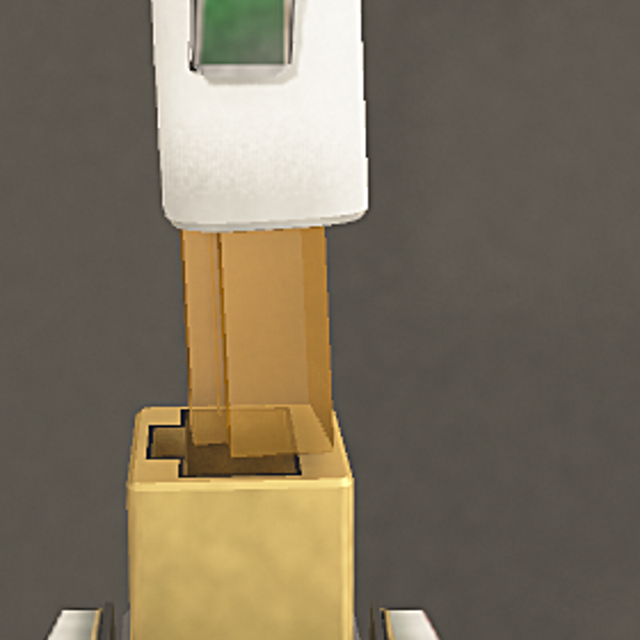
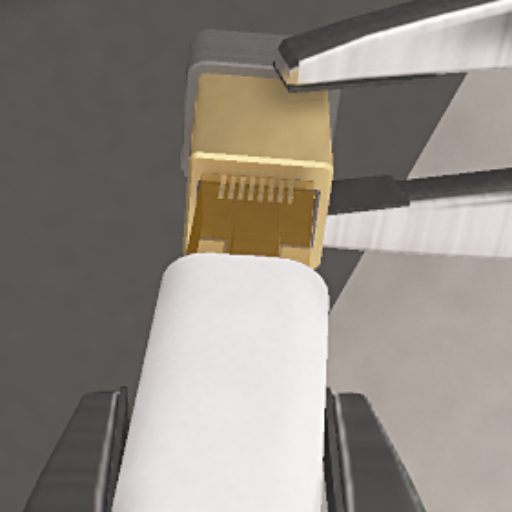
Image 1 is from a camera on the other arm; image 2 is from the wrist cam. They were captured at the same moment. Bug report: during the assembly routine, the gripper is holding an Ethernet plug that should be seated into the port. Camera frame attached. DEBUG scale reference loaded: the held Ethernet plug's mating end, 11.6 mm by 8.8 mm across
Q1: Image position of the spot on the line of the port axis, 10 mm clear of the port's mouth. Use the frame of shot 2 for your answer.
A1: (254, 279)
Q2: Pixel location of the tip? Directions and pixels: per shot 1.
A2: (272, 431)
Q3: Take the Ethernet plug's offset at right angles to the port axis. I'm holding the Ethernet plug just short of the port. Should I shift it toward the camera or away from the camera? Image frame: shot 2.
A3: I should shift it away from the camera.
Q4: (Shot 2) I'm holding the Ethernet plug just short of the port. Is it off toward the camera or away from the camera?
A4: It's off toward the camera.
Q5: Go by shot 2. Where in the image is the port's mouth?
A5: (256, 215)
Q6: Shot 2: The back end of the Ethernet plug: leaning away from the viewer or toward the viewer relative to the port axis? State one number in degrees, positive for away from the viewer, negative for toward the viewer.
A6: 2
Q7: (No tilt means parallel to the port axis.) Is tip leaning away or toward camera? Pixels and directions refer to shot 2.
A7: toward
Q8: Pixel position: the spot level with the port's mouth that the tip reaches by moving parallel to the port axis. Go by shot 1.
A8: (272, 439)
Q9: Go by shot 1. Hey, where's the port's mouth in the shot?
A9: (237, 440)
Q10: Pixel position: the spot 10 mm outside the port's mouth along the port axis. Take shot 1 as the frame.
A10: (236, 298)
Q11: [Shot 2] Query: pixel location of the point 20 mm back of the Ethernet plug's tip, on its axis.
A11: (239, 344)
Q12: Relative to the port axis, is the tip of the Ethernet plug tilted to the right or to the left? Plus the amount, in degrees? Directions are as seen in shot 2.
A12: Right, 4°
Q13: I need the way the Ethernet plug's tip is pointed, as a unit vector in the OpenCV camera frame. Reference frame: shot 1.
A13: [0.05, 0.99, 0.10]
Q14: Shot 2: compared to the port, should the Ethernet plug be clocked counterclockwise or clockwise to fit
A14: clockwise
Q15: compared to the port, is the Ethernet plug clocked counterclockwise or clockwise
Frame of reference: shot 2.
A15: counterclockwise
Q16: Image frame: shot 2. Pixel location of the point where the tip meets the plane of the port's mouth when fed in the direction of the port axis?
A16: (258, 196)
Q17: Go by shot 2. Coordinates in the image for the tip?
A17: (257, 200)
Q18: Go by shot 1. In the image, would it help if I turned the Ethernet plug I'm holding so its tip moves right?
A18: No
